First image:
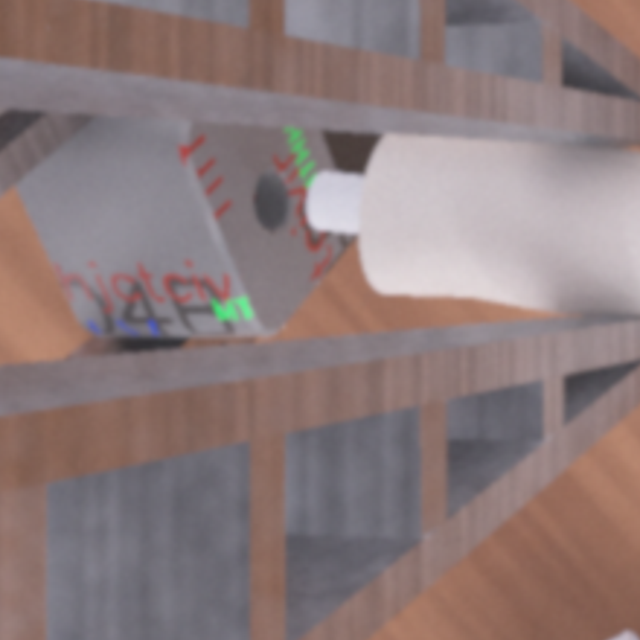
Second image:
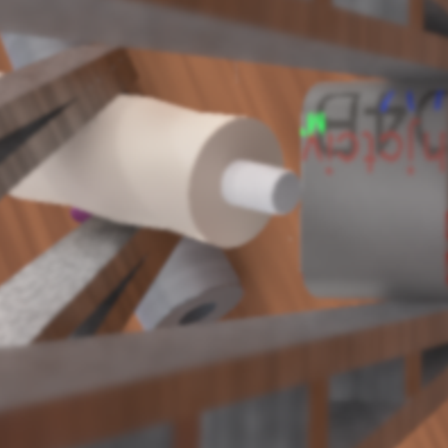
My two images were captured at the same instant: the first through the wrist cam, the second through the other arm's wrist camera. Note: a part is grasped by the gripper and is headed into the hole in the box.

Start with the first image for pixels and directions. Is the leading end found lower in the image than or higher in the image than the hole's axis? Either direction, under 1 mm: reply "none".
none

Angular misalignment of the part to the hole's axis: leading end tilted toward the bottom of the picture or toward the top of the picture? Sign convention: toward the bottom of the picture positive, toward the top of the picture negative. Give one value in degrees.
-7

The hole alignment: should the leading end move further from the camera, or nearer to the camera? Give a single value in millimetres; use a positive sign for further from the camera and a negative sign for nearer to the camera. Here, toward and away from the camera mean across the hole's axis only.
2

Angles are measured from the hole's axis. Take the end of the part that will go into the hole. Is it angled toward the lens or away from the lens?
Toward the lens

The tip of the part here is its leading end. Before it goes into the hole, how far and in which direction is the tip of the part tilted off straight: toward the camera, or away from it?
8° toward the camera
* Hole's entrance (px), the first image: (273, 200)
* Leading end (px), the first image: (319, 200)
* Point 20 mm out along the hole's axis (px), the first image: (504, 197)
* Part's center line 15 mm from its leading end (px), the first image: (506, 220)
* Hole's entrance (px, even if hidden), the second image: (346, 181)
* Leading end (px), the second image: (286, 193)
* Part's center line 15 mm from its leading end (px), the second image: (171, 168)
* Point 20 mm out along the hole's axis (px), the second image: (181, 181)
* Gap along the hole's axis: 6 mm
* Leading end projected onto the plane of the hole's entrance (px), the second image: (334, 193)
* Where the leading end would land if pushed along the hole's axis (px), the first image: (257, 201)
